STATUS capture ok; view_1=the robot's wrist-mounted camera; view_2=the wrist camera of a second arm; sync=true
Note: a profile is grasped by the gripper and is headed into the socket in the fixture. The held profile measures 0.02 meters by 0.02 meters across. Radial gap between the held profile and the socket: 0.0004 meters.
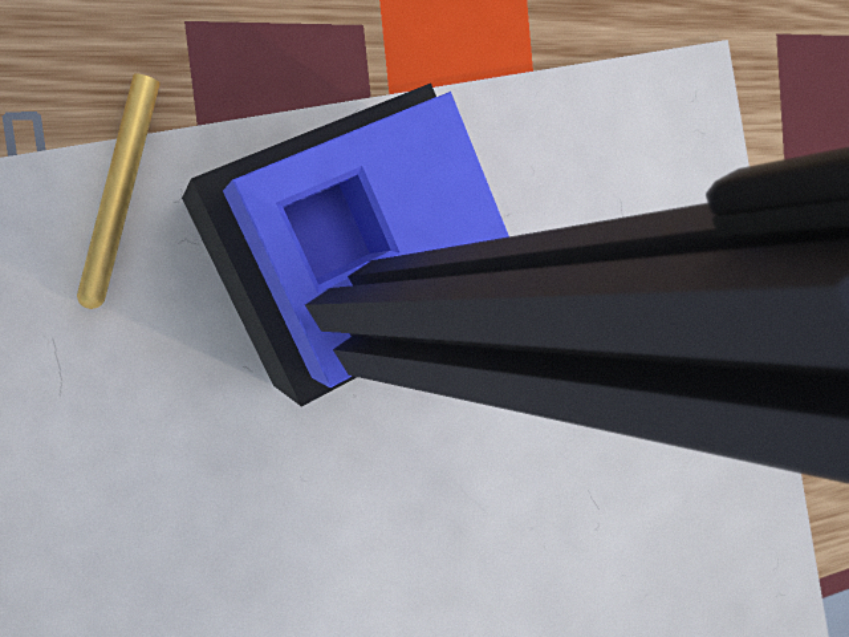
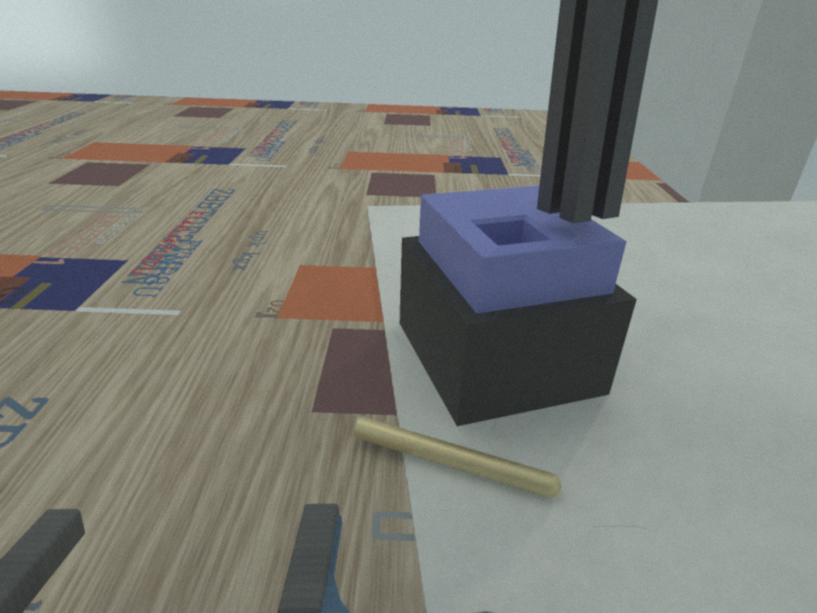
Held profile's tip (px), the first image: (360, 317)
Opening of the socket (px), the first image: (340, 228)
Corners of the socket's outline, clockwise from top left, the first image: (283, 206), (359, 173), (393, 250), (320, 285)
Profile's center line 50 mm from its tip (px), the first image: (463, 318)
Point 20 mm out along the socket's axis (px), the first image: (363, 222)
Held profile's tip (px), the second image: (576, 212)
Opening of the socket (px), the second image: (513, 229)
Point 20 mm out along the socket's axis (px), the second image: (520, 174)
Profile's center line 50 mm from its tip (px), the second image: (599, 57)
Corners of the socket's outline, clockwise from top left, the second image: (474, 220), (525, 216), (553, 237), (499, 243)
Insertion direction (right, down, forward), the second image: [-0.03, 0.86, 0.51]
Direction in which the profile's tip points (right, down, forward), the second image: [-0.01, 0.90, 0.43]
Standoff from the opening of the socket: 7 mm
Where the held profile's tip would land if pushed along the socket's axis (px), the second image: (573, 230)
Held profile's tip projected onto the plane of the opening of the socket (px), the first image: (352, 316)
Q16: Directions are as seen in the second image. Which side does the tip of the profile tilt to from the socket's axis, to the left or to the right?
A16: Right
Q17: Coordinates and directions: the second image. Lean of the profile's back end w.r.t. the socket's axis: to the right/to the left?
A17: Left
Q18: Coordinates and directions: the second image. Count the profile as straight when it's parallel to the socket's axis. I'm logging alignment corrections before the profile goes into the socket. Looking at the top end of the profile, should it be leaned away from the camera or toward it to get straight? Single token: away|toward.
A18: toward
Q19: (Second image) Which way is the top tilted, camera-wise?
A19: Away from the camera.
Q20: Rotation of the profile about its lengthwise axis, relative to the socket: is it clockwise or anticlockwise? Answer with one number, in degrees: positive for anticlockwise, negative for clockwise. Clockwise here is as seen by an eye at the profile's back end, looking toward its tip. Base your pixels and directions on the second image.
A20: 7
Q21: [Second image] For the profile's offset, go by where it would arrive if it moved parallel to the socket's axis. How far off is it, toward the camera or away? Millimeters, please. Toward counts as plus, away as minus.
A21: -6 mm
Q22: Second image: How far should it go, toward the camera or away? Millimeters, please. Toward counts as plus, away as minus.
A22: +6 mm
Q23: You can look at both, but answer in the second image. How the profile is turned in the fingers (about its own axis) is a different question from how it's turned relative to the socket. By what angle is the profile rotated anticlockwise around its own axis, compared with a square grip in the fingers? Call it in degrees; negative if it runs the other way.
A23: 7
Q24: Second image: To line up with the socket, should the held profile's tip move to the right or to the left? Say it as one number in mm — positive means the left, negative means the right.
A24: 21
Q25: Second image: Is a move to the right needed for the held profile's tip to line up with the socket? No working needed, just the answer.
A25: No
